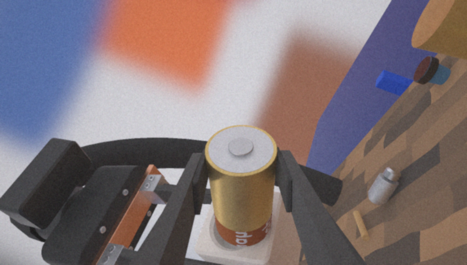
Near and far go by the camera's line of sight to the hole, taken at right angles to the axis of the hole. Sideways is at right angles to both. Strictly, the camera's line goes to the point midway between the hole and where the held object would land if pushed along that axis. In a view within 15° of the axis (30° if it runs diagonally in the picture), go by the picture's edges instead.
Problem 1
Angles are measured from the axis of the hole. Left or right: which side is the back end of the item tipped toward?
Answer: Right

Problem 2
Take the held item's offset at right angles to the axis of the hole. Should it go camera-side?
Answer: No.

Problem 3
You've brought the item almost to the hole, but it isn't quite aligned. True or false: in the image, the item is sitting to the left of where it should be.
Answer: False

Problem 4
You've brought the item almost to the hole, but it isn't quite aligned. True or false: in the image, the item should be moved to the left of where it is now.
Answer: True

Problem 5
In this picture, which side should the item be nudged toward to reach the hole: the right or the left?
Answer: It should be nudged toward the left.
